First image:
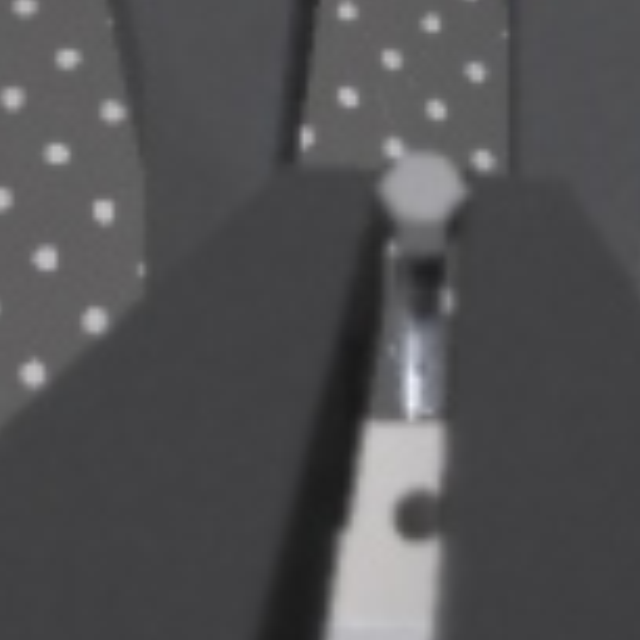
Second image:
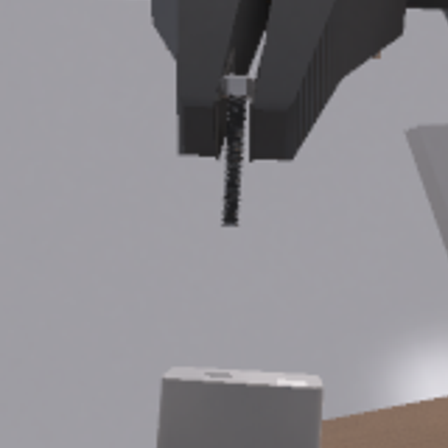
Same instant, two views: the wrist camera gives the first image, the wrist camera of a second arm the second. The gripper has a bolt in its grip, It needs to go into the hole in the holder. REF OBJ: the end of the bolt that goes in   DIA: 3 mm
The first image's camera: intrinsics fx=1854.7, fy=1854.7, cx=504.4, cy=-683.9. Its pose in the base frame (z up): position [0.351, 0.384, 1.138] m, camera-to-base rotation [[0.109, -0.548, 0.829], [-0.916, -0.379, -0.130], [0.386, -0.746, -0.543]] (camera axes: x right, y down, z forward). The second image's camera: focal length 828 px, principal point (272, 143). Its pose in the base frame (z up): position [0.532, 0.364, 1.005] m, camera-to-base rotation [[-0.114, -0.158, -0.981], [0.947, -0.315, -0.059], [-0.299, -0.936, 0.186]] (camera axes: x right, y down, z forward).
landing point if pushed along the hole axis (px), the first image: (415, 543)
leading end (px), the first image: (417, 395)
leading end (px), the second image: (230, 226)
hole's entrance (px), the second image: (218, 375)
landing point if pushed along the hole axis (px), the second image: (220, 373)
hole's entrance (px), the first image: (418, 514)
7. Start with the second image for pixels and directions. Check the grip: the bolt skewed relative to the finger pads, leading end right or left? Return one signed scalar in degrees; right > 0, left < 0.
0
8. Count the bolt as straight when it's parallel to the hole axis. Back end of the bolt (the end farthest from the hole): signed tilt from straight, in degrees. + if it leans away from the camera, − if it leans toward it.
-3°
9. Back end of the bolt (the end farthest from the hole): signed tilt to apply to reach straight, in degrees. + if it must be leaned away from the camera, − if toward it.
3°
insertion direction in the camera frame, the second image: [-0.06, 0.99, -0.15]
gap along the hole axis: 20.8 mm
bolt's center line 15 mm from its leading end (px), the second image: (235, 124)
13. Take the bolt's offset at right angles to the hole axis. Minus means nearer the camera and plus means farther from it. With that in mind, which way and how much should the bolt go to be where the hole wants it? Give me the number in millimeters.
-1.9 mm
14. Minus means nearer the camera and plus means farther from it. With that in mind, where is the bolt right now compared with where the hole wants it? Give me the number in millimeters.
+1.9 mm
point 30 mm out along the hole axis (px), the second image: (232, 162)
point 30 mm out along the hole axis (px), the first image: (421, 289)
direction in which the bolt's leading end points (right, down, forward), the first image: [-0.04, 0.86, 0.51]
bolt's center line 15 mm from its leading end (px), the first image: (421, 257)
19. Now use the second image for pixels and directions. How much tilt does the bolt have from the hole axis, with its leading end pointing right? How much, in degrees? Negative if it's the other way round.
1
